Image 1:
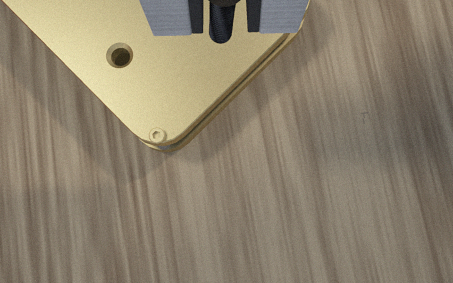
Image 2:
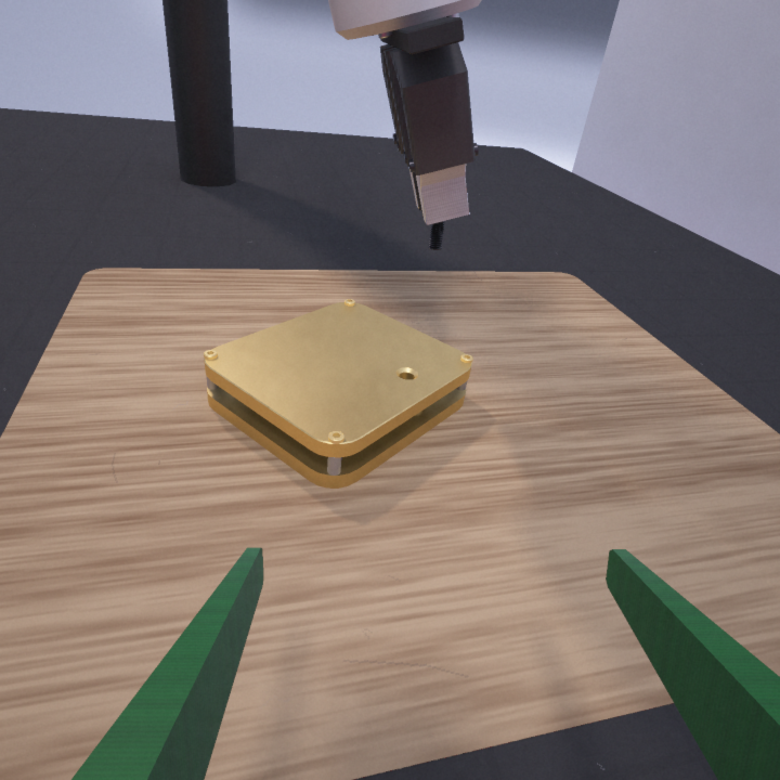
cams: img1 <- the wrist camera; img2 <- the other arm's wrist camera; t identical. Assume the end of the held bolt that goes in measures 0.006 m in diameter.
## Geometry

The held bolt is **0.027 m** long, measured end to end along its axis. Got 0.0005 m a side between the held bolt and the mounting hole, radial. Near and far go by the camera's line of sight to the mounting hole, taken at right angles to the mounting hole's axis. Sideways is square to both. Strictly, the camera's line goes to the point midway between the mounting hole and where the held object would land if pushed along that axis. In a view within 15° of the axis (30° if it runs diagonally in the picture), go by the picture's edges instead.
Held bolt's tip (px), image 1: (220, 33)
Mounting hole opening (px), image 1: (119, 55)
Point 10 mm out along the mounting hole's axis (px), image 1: (112, 44)
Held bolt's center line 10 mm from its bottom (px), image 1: (221, 14)
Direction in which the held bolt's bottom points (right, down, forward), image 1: [-0.05, 0.20, 0.98]
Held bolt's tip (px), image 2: (434, 248)
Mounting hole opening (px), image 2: (407, 373)
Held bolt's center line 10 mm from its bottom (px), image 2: (437, 226)
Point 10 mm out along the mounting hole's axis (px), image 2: (410, 353)
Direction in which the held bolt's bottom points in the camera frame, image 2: [-0.07, 0.86, 0.51]
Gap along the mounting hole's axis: 43.9 mm
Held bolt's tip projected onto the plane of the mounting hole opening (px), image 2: (421, 334)
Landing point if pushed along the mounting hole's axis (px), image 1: (223, 85)
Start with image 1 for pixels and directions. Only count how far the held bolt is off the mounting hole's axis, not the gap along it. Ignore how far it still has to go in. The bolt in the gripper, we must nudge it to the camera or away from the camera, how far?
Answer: Away from the camera, 24.3 mm.
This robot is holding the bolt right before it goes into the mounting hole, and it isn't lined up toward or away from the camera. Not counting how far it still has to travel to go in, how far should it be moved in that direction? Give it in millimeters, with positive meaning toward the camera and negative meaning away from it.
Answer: -24.3 mm
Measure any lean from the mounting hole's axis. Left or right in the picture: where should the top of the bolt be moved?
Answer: Left
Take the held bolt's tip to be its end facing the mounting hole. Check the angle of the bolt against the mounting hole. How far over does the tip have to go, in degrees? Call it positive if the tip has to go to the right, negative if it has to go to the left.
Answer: +3.6°
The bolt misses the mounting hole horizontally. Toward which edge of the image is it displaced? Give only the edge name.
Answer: right
